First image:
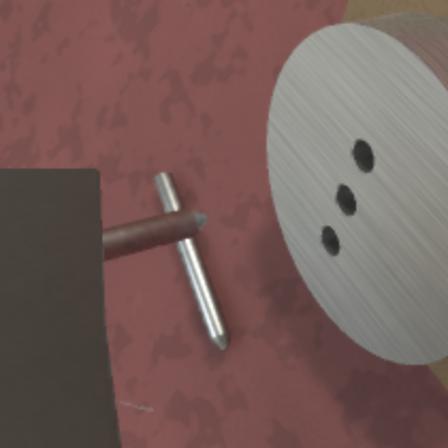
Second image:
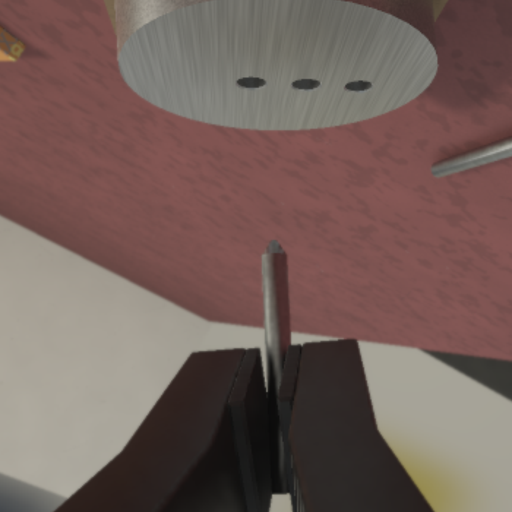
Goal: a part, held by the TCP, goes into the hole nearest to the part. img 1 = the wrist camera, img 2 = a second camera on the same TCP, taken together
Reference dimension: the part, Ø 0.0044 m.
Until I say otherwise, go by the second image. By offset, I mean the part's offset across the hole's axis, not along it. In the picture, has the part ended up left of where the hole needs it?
No
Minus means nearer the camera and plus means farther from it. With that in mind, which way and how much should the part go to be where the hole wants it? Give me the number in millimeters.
+2.5 mm
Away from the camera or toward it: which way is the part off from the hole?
toward
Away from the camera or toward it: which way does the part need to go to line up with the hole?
away
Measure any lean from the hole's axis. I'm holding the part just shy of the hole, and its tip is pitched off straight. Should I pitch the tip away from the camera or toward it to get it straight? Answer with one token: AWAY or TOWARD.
TOWARD
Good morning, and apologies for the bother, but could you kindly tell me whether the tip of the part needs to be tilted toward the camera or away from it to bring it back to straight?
Toward
